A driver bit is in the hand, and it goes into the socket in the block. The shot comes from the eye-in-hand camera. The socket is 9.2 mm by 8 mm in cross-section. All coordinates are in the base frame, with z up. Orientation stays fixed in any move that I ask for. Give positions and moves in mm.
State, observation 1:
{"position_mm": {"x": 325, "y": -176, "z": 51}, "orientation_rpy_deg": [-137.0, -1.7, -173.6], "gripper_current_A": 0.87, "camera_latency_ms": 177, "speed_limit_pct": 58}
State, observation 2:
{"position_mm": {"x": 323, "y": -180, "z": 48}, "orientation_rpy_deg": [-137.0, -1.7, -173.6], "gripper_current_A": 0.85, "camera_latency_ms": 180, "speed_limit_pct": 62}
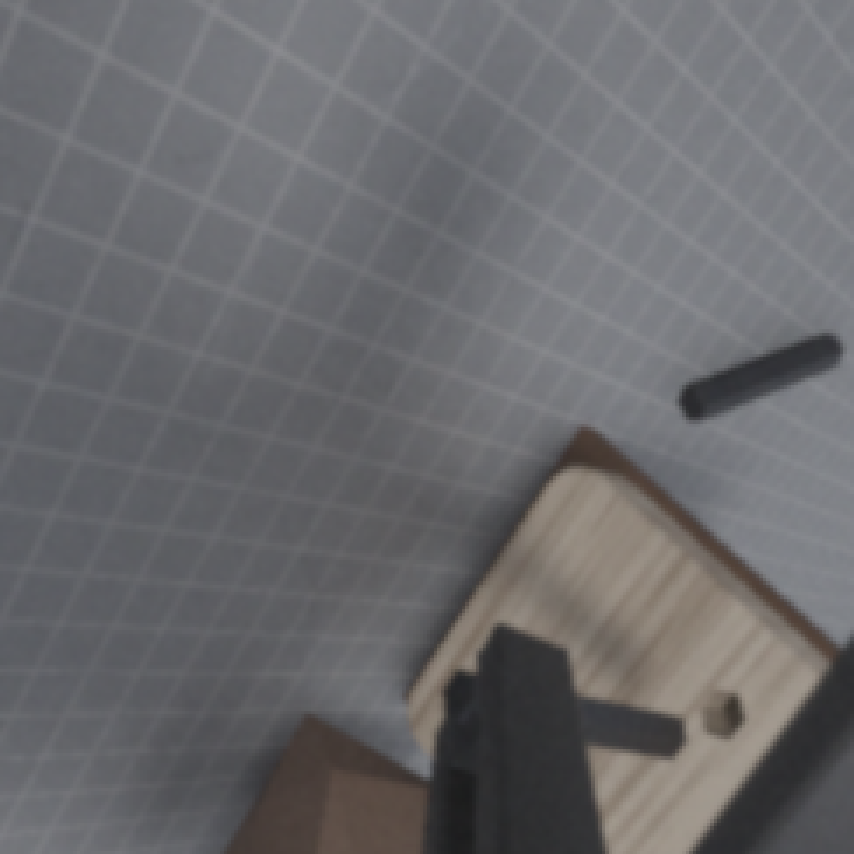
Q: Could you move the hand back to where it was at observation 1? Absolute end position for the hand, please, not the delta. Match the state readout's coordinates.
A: {"x": 325, "y": -176, "z": 51}
